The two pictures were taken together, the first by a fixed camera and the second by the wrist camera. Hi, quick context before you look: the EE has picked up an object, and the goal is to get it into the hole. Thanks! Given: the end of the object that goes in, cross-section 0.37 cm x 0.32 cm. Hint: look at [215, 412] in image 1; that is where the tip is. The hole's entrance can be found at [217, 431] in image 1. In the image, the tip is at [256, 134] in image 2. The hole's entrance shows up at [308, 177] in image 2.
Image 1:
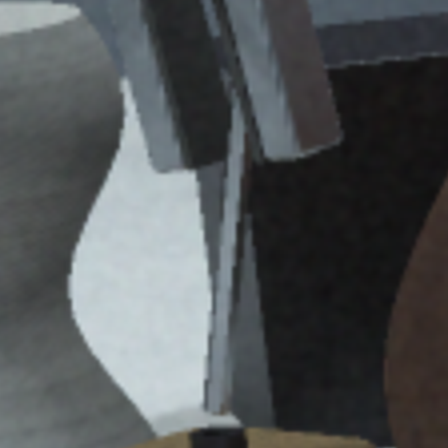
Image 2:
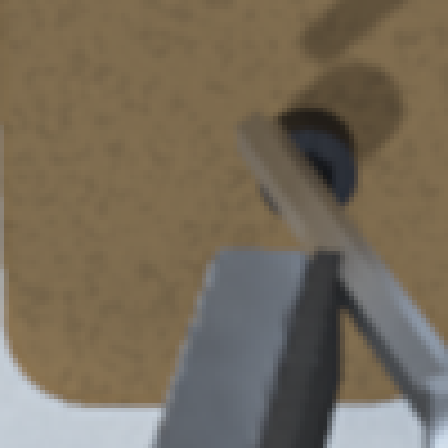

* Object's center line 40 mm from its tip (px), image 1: [240, 128]
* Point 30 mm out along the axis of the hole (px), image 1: [189, 215]
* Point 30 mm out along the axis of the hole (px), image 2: [311, 339]
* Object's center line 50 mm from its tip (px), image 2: [405, 345]
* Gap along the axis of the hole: 1.5 mm
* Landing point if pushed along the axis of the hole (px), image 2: [256, 127]
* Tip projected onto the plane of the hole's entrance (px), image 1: [217, 422]
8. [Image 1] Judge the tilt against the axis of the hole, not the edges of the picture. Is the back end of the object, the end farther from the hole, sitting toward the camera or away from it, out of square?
Toward the camera
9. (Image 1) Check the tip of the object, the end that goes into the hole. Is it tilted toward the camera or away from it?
Away from it
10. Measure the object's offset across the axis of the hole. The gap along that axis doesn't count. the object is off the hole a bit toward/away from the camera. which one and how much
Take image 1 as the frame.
away, 5.7 mm
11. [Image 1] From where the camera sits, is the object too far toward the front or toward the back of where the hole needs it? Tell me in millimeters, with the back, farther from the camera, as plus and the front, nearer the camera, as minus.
+5.7 mm
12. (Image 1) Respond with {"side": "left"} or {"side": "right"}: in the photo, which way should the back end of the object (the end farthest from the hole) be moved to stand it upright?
{"side": "left"}
